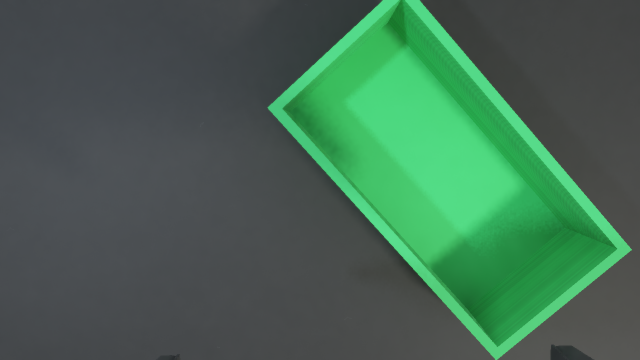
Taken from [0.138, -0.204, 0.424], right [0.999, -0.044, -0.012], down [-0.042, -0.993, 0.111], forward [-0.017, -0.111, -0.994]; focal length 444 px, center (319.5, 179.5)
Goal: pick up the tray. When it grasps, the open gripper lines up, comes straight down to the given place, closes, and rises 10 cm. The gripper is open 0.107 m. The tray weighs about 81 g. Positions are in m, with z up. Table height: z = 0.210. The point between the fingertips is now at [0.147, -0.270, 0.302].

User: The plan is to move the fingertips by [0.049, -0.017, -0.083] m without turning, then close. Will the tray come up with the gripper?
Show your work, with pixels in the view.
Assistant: Open fingertips: [341, 303] and [567, 297]
Their height above the table: 0.010 m
Way in: clear.
The fingers overlap it by 0.032 m from their tips.
They meet a corner or a slope.
That's too steep for friction to hold.
Answer: No.
